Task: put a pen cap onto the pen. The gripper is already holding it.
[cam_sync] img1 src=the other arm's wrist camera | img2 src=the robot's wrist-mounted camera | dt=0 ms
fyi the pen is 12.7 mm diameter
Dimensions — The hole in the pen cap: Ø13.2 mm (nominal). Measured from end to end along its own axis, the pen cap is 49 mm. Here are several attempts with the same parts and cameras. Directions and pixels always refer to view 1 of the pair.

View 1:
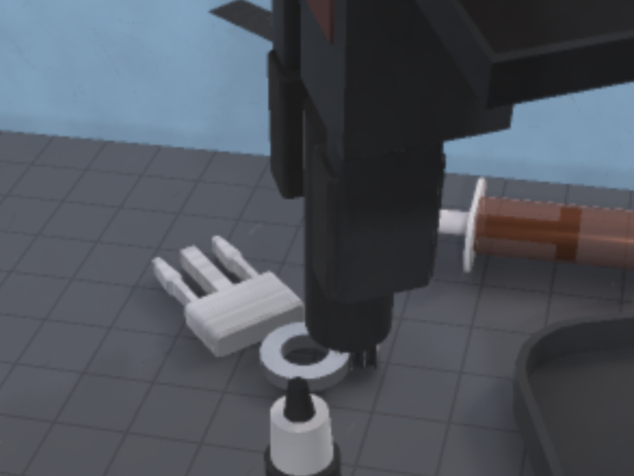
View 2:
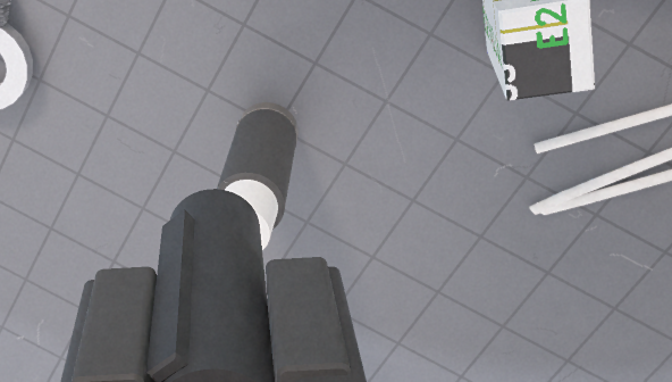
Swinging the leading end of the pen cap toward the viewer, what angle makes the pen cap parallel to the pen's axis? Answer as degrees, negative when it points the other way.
9

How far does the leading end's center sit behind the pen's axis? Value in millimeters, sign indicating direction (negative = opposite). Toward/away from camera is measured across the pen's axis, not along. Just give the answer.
5.0

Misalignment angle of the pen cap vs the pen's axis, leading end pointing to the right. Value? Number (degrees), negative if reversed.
-2

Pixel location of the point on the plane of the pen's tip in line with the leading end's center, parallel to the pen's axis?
[349, 364]

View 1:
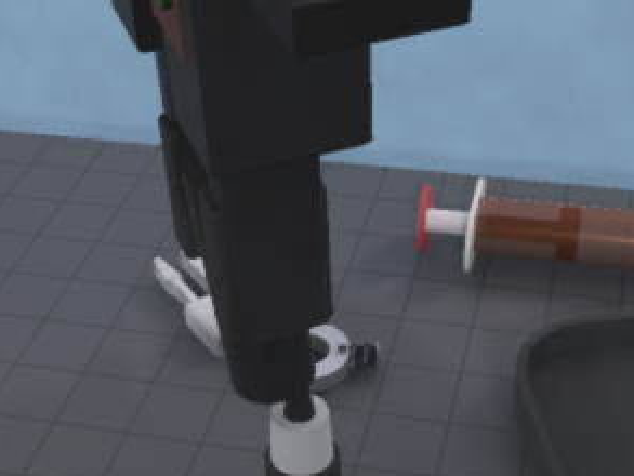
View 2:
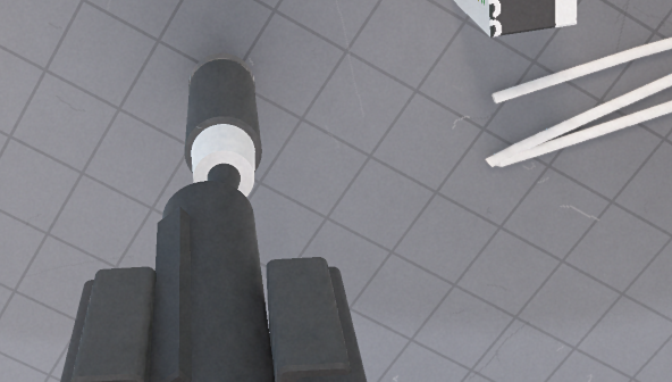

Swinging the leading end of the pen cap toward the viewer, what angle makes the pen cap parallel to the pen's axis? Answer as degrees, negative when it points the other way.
3

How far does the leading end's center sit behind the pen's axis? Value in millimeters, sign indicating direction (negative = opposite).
1.9

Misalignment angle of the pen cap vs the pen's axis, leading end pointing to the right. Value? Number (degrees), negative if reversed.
5

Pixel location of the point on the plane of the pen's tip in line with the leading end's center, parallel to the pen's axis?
[273, 378]
